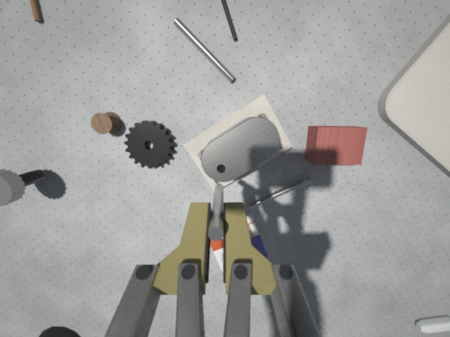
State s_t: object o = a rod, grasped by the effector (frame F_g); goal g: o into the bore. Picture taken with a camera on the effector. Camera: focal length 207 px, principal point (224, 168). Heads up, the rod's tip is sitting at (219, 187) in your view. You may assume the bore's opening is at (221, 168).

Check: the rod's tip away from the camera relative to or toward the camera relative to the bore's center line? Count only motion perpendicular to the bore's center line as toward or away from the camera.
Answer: away
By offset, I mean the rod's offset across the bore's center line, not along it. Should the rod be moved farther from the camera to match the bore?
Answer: No
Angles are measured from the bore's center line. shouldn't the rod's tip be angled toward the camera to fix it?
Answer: yes
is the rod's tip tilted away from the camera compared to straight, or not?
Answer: yes
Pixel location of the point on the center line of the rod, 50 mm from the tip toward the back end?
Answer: (217, 217)
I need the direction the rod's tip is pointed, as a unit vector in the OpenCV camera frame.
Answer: [-0.01, -0.18, 0.98]
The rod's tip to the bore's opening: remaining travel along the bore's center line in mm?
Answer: Hard to tell when looking along the axis: about 16 to 33 mm. A look from the side would settle it.
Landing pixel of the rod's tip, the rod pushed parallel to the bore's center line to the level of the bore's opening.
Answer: (220, 176)
